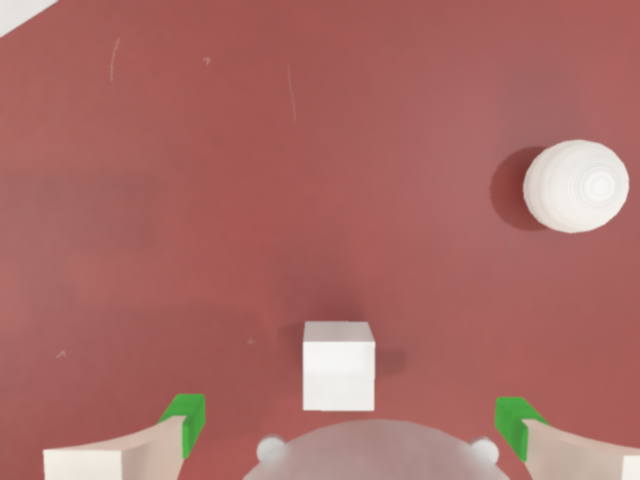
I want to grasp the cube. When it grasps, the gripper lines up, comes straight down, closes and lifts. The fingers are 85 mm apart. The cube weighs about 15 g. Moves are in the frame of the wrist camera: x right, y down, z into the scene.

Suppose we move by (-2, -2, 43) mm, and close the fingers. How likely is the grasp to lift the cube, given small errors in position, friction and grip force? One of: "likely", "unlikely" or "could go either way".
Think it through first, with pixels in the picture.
Open fingertips: (226, 363) and (446, 365)
Their height above the table: 14 mm
Way in: clear.
The fingers overlap it by 11 mm from their tips.
Width at the pads: 25 mm
Once gripped, the pads press on it head-on.
Weight: about 15 g
Center of mass: (337, 363), 0 mm horizontally from the middle of where it's gripped
The pads can hold that.
Answer: likely
